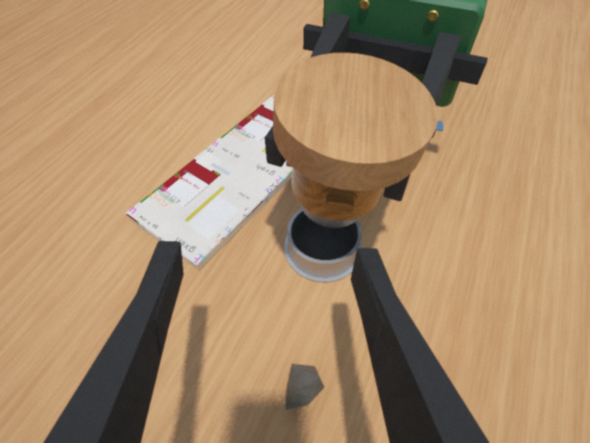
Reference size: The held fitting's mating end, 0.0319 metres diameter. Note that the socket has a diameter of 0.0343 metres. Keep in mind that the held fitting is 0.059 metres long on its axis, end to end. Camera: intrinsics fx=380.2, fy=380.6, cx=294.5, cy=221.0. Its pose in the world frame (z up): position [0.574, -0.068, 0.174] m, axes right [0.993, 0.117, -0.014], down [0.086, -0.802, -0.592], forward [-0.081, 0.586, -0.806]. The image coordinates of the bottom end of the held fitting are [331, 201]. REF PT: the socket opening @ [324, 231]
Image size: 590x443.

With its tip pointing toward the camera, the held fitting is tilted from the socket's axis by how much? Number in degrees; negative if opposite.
-2

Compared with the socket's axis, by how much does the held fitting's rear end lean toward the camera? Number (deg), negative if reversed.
2

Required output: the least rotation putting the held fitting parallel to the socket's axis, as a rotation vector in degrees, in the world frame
[-2, -5, 0]

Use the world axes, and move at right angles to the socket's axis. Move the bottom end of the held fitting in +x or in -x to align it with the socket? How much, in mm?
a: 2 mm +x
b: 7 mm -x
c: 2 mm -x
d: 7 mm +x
c

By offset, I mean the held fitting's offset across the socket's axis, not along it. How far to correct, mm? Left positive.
2 mm

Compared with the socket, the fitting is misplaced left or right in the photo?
Right

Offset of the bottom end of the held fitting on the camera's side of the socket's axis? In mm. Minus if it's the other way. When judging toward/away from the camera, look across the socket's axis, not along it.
-7

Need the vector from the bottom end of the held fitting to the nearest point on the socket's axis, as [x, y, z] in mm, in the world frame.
[-2.3, -6.8, 0.0]

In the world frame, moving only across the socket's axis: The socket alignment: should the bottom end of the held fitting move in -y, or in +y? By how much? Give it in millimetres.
-y, 7 mm
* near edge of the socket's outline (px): [321, 260]
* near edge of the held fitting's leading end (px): [329, 227]
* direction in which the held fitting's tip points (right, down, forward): [-0.06, 0.55, 0.83]
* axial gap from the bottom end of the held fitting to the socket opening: 16 mm
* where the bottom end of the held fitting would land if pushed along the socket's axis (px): [329, 220]
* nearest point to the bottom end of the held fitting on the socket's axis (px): [326, 211]
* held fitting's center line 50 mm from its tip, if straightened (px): [340, 117]
